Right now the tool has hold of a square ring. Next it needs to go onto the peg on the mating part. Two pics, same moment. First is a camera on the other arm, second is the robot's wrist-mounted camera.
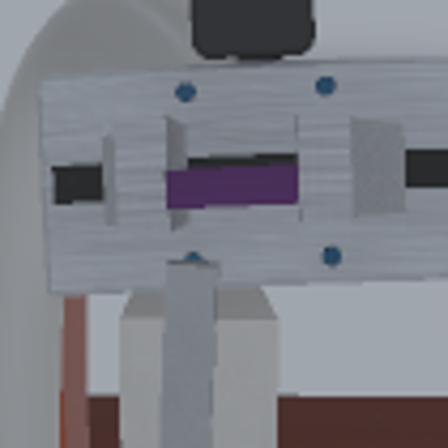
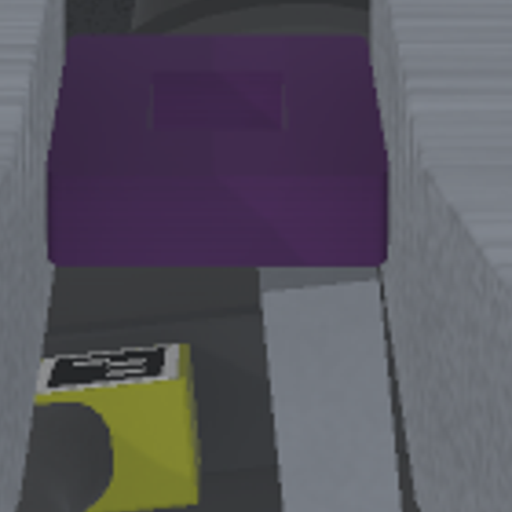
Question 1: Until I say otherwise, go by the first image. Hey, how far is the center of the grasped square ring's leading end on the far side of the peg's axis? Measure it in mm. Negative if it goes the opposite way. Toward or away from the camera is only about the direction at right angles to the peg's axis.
5.6

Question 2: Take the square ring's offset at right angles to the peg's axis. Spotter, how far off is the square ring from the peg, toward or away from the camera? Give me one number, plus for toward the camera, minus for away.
-5.6 mm

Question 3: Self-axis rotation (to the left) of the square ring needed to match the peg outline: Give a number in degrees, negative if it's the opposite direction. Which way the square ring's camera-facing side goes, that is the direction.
-1.6

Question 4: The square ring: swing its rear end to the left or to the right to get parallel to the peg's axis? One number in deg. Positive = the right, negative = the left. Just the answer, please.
5.7

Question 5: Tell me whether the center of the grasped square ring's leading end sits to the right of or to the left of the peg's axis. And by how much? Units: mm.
5.1 mm right

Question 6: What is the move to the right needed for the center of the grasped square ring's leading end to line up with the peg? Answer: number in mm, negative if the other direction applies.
-5.1

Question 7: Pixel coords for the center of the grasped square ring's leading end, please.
(235, 205)

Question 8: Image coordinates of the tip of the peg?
(193, 262)

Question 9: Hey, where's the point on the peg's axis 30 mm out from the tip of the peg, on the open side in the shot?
(207, 29)

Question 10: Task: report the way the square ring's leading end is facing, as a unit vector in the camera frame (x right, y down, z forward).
[0.03, 0.98, 0.21]

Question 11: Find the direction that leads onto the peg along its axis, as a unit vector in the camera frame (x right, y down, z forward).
[-0.07, 0.97, 0.22]

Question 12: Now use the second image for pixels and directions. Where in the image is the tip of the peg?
(315, 256)

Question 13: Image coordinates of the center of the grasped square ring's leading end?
(217, 188)

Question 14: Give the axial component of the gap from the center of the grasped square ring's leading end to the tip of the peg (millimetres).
7.5

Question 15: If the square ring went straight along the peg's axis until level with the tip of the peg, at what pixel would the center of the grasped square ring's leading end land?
(231, 320)

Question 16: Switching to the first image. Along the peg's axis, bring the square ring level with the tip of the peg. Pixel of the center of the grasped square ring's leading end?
(232, 260)
